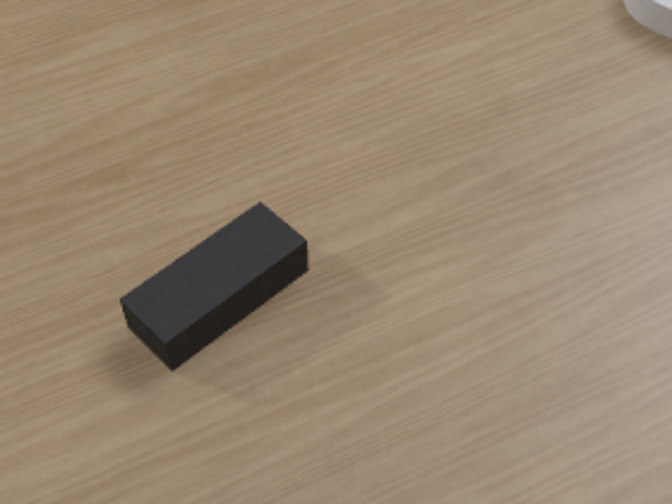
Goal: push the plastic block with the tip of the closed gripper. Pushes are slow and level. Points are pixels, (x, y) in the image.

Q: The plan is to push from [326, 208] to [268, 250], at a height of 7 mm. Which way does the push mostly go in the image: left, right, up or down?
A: left

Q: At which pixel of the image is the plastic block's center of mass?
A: [217, 284]

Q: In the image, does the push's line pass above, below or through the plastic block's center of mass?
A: Through it

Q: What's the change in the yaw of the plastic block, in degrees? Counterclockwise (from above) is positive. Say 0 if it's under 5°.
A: 0
